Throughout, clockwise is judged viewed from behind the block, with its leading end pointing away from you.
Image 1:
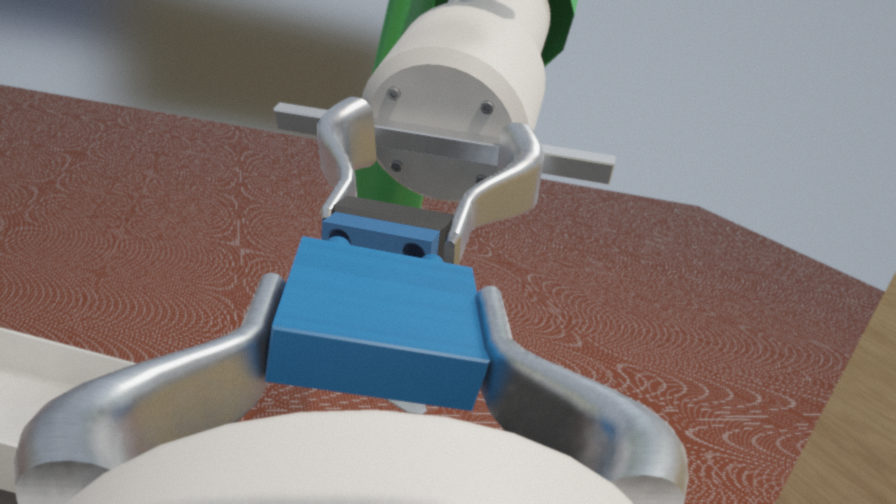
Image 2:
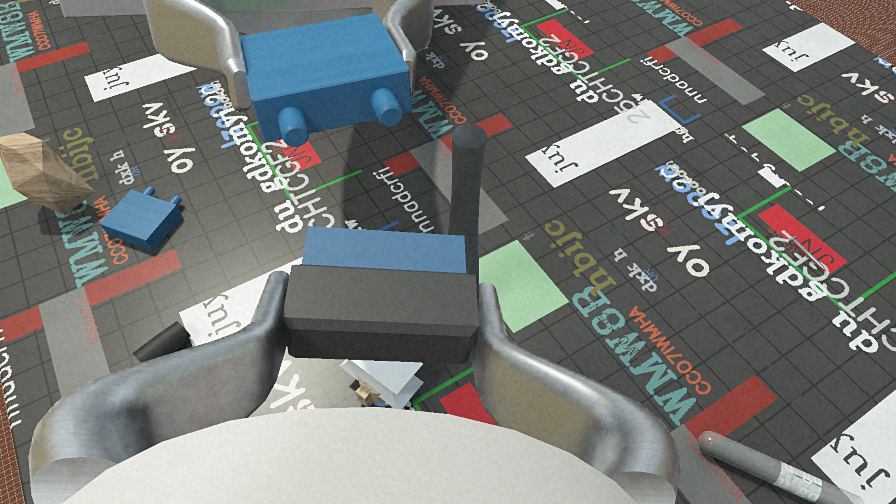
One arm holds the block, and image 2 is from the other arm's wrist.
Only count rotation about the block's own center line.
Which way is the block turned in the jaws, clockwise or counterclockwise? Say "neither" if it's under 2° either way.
clockwise
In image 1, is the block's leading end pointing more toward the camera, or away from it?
away
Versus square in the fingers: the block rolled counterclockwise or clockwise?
clockwise
